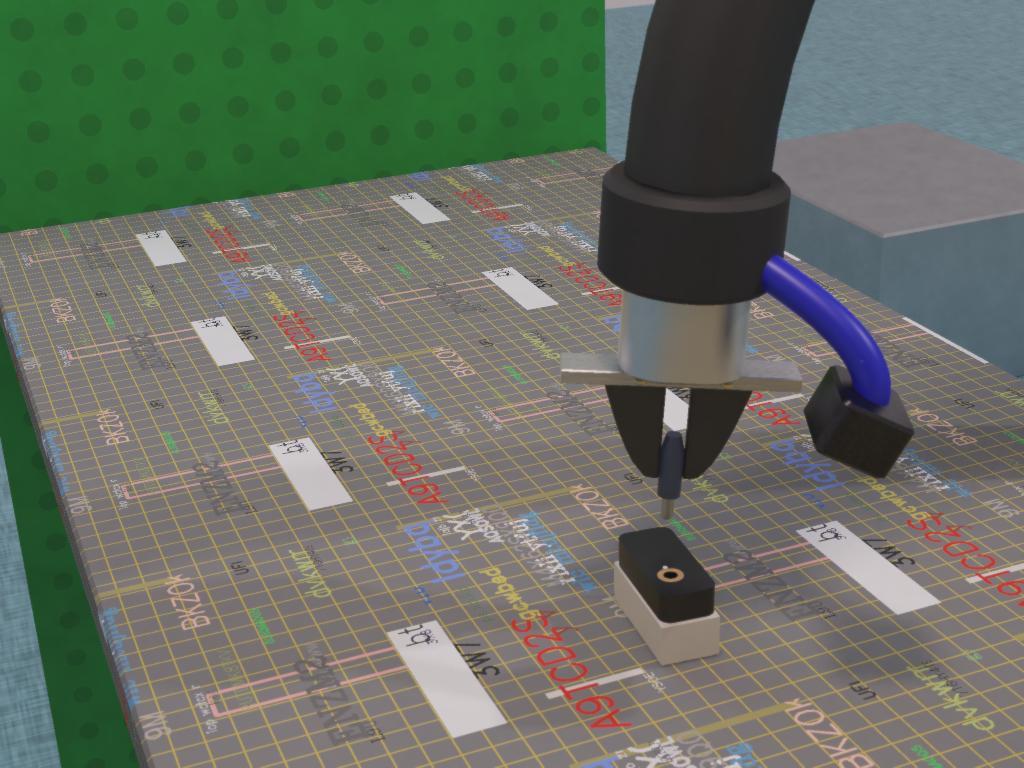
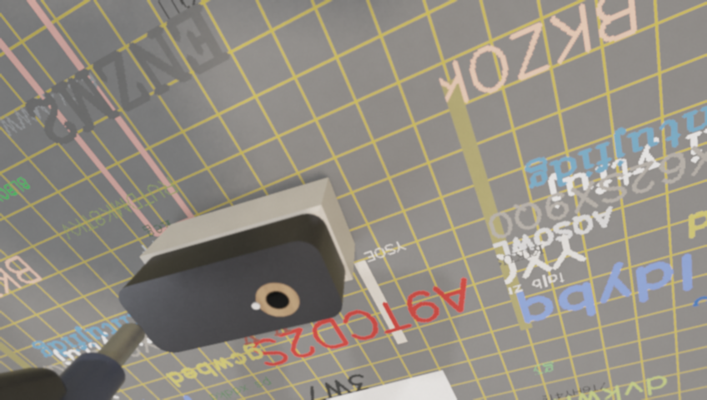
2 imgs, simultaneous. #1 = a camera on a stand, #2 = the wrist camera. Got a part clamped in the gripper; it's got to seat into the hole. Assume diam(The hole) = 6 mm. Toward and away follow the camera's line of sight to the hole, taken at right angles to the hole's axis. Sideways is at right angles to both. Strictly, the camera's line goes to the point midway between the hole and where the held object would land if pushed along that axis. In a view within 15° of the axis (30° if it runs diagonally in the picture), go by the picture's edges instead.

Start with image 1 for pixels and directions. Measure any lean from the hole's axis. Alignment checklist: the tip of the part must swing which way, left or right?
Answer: right

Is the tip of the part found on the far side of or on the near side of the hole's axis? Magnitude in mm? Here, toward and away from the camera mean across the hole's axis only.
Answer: 29.3 mm to the far side

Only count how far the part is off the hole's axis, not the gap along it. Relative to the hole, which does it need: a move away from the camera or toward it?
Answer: toward

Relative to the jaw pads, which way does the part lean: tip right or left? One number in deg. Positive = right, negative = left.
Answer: 0

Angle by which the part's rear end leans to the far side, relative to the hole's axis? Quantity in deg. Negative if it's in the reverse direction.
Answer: +1

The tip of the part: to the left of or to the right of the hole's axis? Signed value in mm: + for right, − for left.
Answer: -1.8

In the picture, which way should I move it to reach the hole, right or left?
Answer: right
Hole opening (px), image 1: x=670, y=575
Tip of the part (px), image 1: x=666, y=517
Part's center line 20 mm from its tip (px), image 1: x=670, y=474
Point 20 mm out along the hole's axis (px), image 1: x=670, y=532
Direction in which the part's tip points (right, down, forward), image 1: [-0.04, 0.92, 0.40]
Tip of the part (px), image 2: x=134, y=329
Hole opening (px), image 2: x=277, y=300
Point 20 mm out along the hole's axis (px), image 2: x=253, y=372
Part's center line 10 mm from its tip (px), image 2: x=103, y=367
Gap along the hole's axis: 10.6 mm
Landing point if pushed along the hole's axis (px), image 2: x=160, y=296
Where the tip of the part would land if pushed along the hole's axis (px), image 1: x=666, y=539

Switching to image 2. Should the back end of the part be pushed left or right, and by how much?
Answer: Right, 2°

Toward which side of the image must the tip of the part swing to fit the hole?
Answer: Left

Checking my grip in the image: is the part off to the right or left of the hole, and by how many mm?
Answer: Left, 25.4 mm

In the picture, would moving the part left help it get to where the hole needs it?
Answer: No
